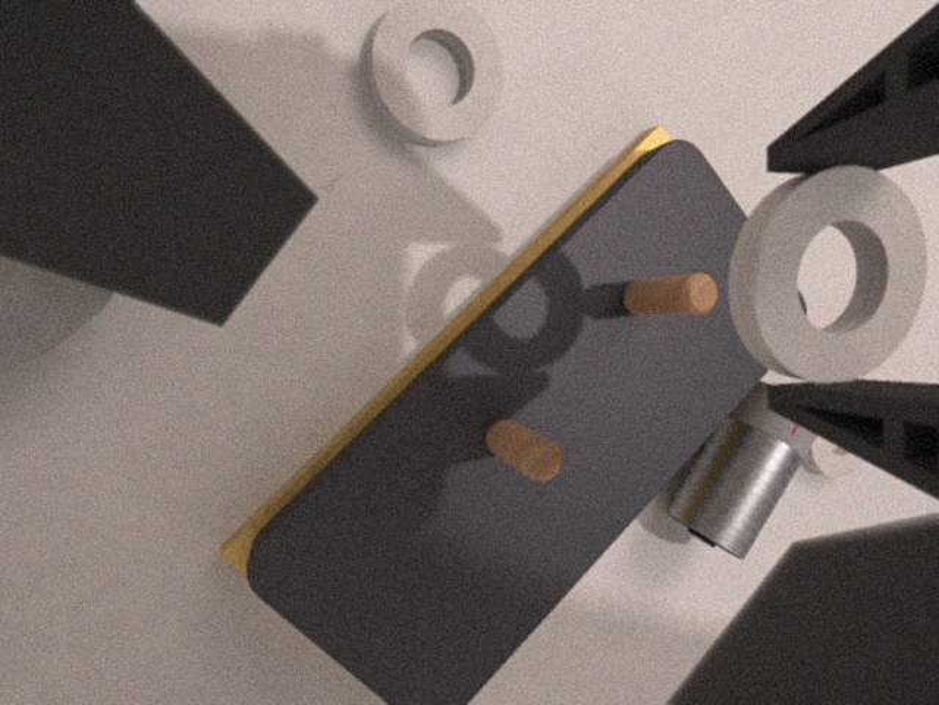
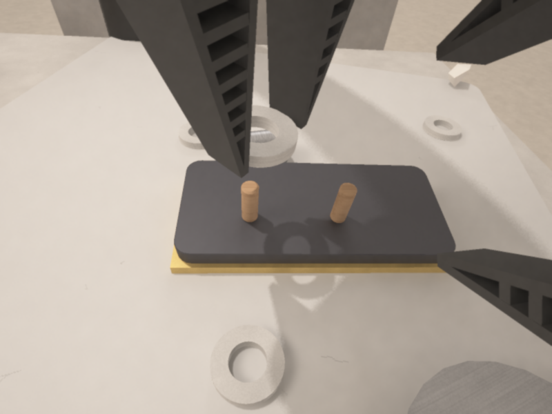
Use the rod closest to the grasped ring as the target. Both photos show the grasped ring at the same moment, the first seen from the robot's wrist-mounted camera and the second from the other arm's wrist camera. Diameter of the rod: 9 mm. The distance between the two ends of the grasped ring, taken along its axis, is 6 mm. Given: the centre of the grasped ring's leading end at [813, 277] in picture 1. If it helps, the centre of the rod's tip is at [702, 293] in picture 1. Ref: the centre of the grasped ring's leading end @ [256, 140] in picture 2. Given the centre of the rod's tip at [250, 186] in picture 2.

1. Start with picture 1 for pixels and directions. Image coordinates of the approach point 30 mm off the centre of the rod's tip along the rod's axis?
[816, 286]
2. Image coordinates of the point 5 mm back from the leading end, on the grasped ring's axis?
[840, 278]
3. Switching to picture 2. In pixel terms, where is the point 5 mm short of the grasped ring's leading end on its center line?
[257, 130]
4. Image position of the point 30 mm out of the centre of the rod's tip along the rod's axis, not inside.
[250, 140]
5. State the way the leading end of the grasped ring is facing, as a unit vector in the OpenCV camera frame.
[-0.12, 0.63, 0.76]
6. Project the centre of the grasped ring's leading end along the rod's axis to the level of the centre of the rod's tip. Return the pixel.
[254, 191]
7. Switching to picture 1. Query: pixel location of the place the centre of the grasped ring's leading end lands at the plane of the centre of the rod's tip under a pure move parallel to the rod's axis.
[686, 288]
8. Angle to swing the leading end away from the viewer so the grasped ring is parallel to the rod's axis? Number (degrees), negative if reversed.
-1
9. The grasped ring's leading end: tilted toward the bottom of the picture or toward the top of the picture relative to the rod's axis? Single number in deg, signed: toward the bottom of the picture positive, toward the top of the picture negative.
-4
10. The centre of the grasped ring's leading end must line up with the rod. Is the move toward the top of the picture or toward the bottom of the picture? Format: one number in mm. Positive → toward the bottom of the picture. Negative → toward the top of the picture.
1
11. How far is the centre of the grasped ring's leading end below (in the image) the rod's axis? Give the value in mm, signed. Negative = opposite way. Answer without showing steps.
-1
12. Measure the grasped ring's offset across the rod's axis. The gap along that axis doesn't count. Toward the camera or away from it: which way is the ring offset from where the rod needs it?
Toward
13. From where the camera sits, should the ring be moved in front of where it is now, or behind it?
behind
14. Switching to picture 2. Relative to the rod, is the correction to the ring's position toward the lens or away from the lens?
Away from the lens
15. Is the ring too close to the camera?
Yes.
